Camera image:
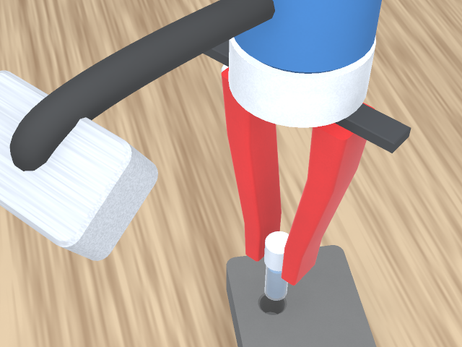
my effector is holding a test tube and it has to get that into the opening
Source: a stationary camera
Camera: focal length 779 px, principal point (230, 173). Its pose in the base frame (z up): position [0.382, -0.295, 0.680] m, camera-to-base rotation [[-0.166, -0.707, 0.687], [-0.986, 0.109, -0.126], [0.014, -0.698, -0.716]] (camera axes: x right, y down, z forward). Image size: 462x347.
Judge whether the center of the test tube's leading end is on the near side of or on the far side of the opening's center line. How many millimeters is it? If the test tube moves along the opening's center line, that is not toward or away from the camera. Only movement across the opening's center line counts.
Far side, 2 mm
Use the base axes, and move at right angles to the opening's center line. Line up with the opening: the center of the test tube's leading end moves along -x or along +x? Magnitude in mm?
-x, 2 mm
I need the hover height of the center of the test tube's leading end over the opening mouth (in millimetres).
8 mm
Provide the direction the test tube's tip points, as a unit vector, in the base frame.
[0.01, -0.01, -1.00]
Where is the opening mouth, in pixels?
(272, 303)
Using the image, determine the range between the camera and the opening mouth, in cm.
45.6 cm
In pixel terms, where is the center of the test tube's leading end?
(275, 292)
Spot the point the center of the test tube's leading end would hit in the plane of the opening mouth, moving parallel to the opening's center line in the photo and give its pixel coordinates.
(274, 300)
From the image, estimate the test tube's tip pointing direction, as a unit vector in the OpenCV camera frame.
[-0.01, 0.69, 0.72]
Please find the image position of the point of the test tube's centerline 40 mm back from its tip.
(279, 248)
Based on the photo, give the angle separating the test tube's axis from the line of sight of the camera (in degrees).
35°
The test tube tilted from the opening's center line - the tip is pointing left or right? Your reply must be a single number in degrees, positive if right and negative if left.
0
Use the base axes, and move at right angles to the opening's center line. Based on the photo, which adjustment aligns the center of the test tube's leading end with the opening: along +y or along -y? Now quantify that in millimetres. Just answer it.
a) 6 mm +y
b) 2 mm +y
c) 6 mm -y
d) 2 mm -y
b
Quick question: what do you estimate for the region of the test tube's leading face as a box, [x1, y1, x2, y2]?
[265, 283, 285, 300]
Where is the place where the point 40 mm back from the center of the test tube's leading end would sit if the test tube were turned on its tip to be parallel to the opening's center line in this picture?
(279, 248)
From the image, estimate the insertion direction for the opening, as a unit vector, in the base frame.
[0.00, 0.00, -1.00]
